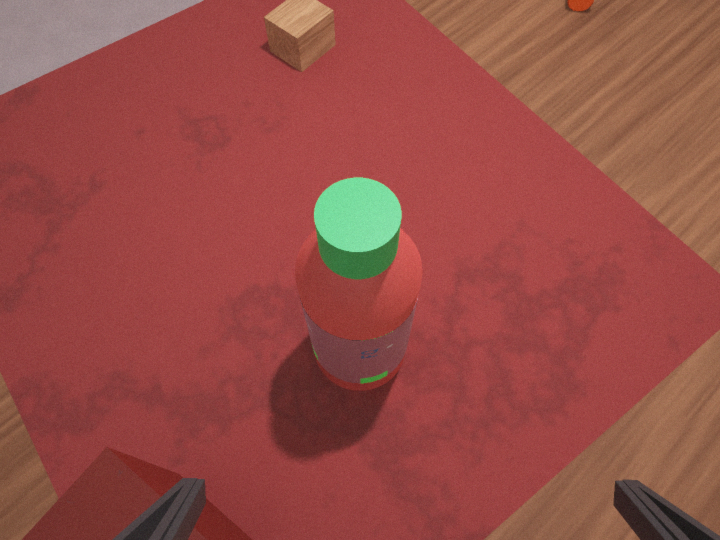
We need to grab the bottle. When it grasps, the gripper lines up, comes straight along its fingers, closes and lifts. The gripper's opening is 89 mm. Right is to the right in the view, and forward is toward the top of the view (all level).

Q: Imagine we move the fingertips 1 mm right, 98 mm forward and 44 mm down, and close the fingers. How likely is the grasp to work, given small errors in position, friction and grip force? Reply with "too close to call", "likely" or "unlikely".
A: likely
